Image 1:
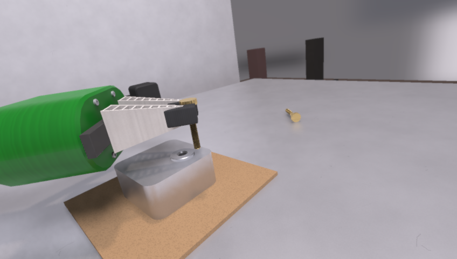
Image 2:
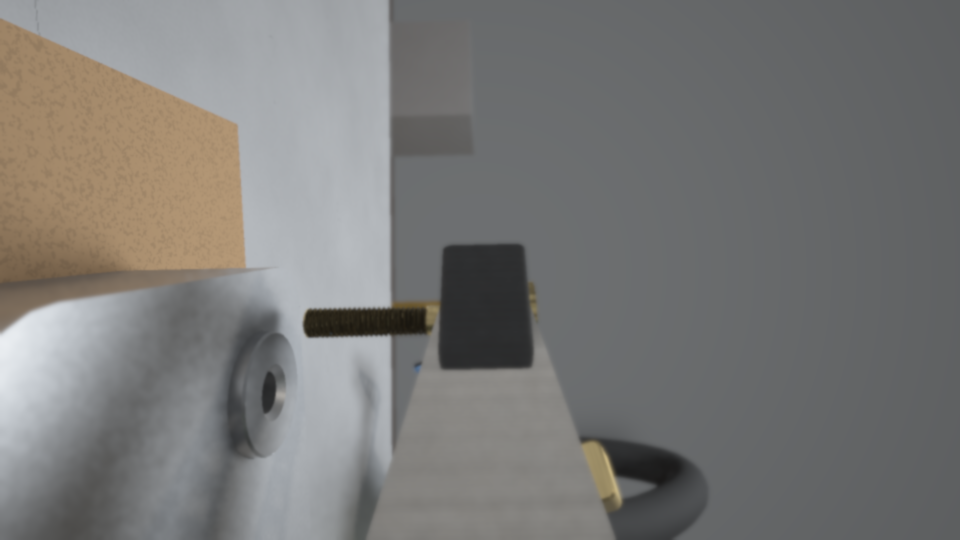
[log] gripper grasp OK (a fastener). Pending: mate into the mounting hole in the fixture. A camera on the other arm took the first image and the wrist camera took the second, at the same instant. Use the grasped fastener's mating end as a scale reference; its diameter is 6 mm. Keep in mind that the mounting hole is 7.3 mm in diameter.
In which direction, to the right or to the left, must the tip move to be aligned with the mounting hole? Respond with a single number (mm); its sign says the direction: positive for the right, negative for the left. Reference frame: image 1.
-14.1
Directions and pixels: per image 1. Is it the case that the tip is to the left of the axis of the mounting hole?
No
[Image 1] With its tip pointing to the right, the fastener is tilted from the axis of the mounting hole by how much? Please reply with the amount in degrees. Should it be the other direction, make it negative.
0
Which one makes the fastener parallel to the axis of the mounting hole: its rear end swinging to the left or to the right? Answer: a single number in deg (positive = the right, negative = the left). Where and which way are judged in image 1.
0
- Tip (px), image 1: (197, 147)
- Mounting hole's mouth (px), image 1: (182, 153)
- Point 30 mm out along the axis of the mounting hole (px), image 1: (175, 121)
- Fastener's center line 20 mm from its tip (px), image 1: (193, 126)
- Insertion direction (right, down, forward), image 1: [0.13, 0.93, 0.34]
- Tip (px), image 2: (307, 323)
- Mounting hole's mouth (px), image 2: (274, 392)
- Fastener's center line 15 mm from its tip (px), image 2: (384, 321)
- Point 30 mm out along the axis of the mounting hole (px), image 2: (444, 389)
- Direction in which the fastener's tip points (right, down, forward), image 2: [-1.00, 0.02, 0.01]
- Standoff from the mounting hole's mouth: 2.9 mm
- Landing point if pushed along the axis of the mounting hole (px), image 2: (293, 323)
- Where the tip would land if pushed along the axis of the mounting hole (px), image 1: (198, 150)
